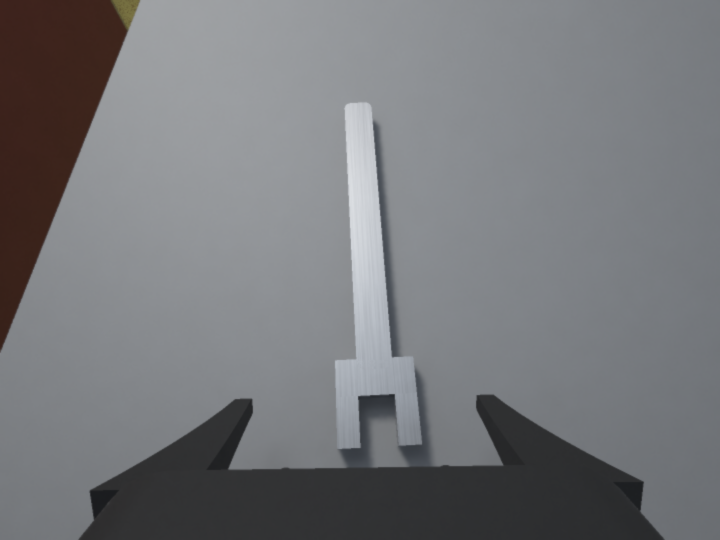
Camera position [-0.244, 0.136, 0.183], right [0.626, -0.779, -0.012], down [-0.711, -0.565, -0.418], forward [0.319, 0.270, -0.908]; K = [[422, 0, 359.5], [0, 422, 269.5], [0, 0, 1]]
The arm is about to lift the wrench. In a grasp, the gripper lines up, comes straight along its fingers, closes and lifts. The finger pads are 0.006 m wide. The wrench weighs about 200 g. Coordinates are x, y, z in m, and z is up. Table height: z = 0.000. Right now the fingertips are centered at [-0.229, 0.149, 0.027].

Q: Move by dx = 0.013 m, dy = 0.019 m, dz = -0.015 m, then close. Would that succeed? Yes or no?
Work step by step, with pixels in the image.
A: Open fingertips: [251, 353] and [445, 349]
Their height above the table: 0.012 m
Way in: clear.
Between the pads: nothing. They close 0.003 m short of it.
Answer: No

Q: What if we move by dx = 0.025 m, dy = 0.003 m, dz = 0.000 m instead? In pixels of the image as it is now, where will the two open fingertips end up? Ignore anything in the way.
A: [294, 346] and [506, 342]
